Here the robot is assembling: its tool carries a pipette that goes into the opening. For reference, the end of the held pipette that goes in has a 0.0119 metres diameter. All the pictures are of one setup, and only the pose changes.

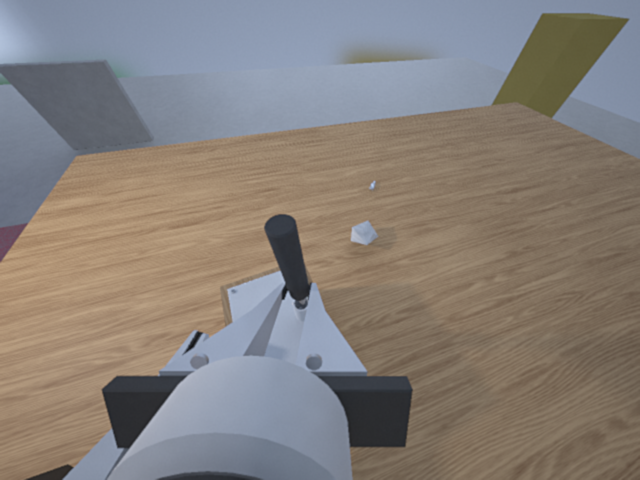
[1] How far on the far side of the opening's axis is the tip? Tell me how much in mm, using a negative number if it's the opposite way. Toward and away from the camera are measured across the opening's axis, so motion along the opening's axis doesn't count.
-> -1

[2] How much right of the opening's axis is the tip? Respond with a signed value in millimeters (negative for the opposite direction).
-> 2

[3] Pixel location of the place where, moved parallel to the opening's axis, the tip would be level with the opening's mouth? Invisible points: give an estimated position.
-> (303, 303)

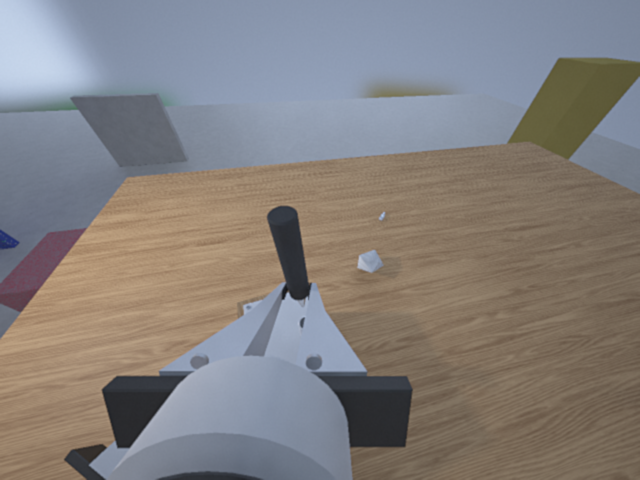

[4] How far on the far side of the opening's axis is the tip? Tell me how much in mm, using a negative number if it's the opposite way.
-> -2

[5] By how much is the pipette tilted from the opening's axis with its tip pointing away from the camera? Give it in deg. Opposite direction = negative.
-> -1

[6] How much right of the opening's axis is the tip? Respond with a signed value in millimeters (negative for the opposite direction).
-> 0

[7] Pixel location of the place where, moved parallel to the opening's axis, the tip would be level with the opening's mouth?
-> (305, 324)

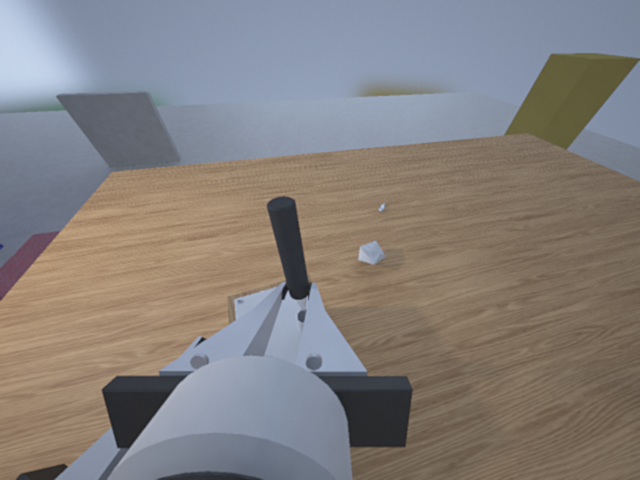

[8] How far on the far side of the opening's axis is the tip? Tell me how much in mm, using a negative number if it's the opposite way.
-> 0

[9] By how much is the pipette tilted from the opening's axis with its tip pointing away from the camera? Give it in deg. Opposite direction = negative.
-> -9

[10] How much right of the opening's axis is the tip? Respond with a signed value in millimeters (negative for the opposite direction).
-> 0

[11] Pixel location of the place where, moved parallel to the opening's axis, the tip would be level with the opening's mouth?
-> (304, 316)

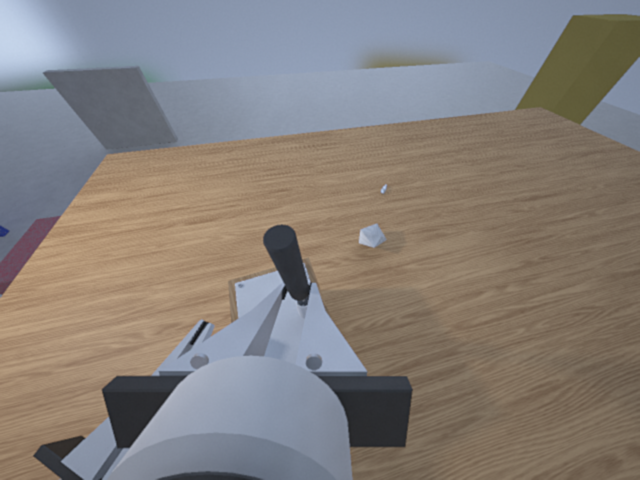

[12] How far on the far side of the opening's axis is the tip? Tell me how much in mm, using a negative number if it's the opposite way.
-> -1

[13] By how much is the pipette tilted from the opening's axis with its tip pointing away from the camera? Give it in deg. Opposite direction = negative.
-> 6

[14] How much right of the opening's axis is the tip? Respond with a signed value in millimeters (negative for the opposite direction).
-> 0

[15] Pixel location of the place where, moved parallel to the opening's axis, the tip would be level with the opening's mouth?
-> (303, 301)

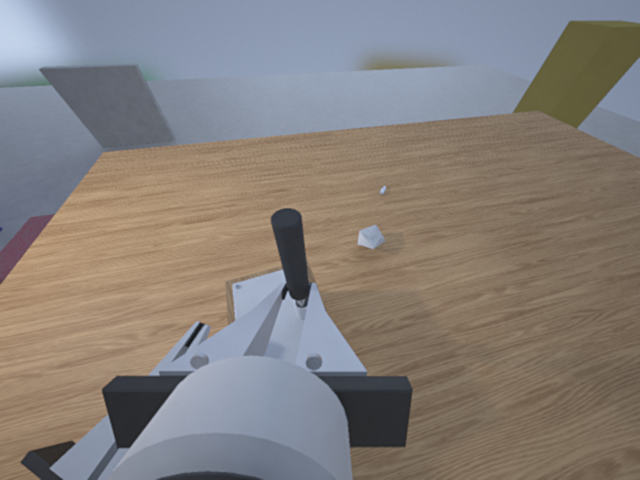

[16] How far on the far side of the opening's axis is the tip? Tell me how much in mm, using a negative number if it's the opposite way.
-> -4

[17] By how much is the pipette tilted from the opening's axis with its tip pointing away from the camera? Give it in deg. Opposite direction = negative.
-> -3

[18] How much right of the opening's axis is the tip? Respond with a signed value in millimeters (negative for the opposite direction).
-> -1

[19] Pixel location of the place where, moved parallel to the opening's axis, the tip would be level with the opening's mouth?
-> (301, 305)

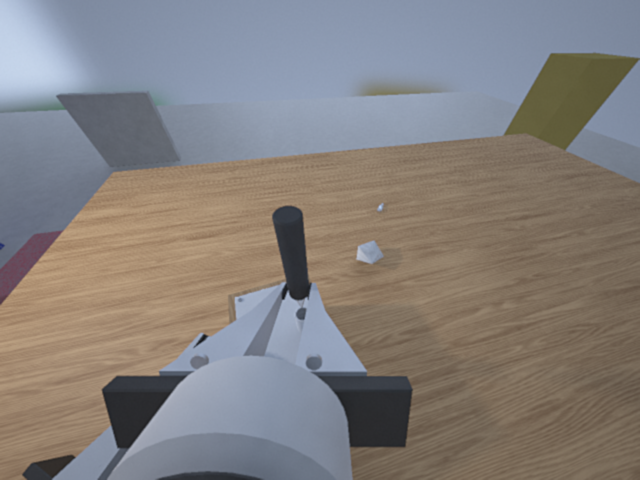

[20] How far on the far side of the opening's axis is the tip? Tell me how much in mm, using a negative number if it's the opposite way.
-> 0

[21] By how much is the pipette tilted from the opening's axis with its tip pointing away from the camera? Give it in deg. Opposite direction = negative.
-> 0

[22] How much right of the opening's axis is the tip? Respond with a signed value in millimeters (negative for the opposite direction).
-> 0

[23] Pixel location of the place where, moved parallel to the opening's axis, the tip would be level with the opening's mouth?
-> (302, 313)

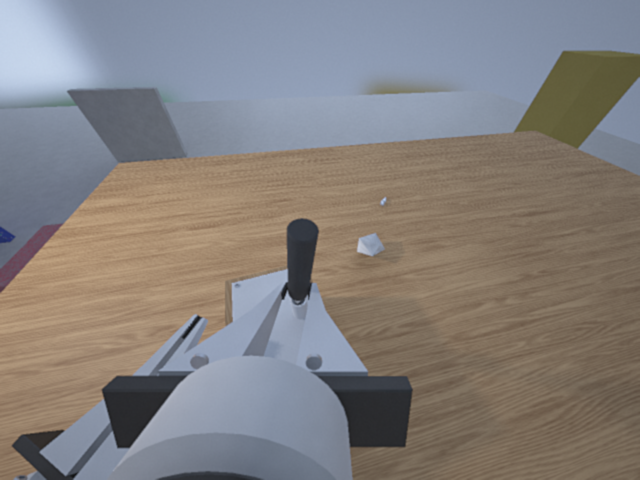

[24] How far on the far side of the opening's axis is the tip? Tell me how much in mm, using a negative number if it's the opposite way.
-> -4

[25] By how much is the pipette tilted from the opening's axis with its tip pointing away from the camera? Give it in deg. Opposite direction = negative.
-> 9

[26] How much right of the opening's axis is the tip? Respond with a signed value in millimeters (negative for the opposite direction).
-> -1

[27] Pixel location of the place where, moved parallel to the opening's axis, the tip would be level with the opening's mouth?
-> (297, 303)
